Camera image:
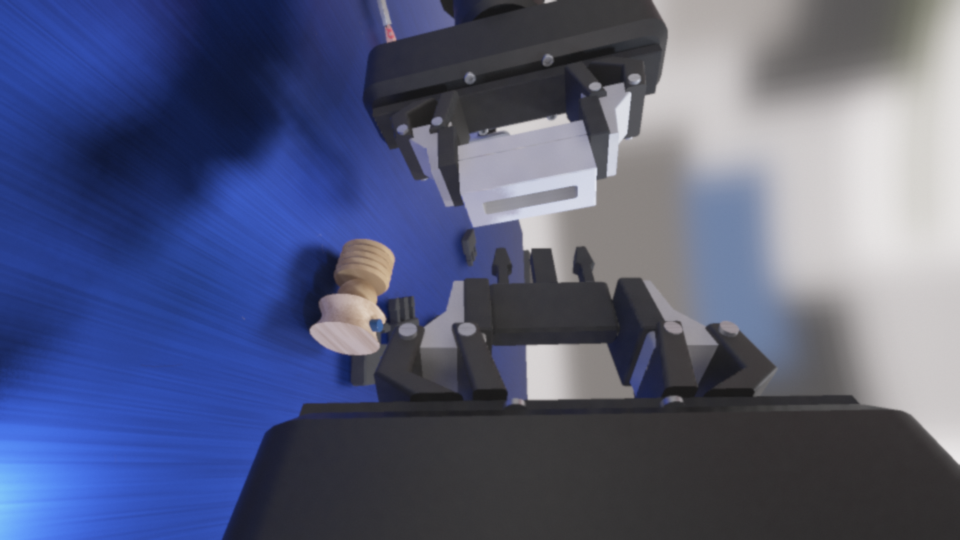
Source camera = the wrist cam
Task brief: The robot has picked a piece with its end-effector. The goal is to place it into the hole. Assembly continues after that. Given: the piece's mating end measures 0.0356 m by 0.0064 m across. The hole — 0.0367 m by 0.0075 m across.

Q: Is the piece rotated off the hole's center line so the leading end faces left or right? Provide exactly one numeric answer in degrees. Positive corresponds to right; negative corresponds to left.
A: 0
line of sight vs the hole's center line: 49°

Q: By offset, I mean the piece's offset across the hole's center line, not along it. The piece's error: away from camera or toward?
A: Away from the camera.

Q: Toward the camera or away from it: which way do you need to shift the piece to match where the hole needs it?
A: Toward
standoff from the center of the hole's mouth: 23.9 mm

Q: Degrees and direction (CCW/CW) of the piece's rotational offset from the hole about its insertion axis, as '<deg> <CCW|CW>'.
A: 12 CW

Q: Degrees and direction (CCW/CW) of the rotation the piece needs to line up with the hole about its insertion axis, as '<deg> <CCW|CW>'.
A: 12 CCW
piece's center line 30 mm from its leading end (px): (551, 323)
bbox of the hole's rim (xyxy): [481, 184, 578, 214]

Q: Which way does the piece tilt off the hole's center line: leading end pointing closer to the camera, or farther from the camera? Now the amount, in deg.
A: farther, 9°

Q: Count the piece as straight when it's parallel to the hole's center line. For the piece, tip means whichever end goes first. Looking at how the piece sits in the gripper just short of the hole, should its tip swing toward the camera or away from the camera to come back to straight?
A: Its tip should swing 9° toward the camera.
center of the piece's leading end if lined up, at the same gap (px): (538, 251)
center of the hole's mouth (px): (530, 200)

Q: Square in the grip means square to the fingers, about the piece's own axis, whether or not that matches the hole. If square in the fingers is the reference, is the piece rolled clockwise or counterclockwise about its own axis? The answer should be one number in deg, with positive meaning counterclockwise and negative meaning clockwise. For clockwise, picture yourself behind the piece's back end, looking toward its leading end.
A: 2
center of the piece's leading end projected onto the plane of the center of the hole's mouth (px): (531, 202)

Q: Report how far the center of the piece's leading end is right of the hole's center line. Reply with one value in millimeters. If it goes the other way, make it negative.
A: 0.4

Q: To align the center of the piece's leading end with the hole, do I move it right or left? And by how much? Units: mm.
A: left, 0.4 mm
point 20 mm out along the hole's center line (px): (537, 242)
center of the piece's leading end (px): (540, 253)
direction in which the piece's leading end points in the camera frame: [-0.03, -0.75, 0.66]
